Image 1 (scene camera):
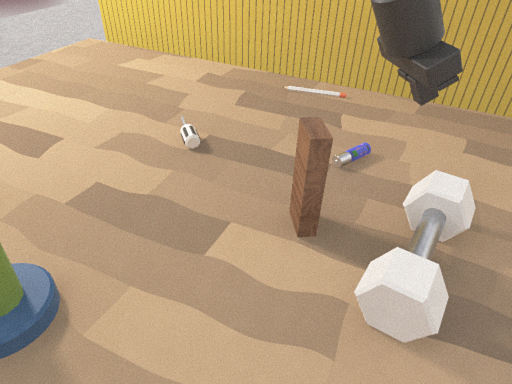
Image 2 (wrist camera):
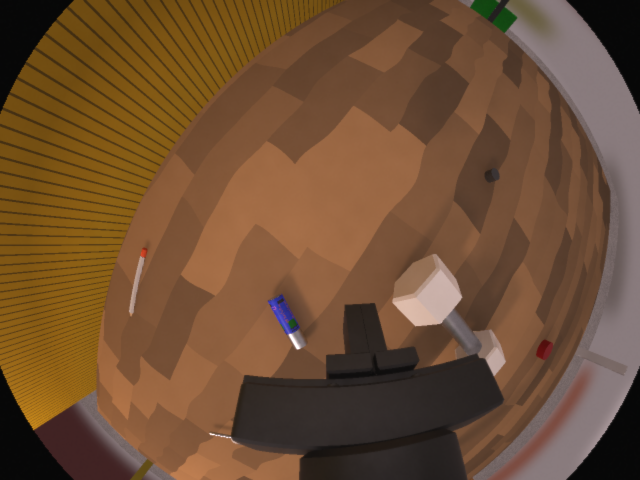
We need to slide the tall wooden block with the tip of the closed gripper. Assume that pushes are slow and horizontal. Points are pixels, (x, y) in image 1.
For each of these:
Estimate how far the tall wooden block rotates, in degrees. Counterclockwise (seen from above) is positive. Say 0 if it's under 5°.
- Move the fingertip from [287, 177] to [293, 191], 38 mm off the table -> 8
